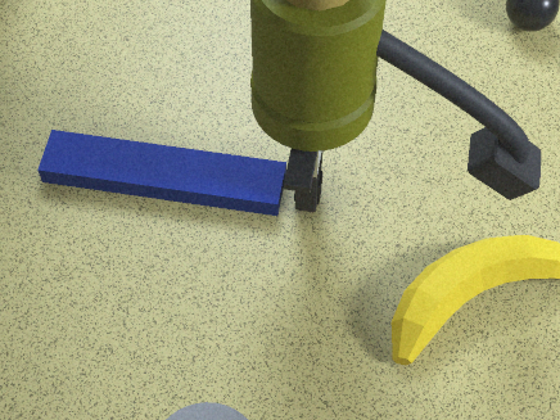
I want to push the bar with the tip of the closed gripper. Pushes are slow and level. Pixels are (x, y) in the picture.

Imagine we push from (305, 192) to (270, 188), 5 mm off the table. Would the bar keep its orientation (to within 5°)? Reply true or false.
true
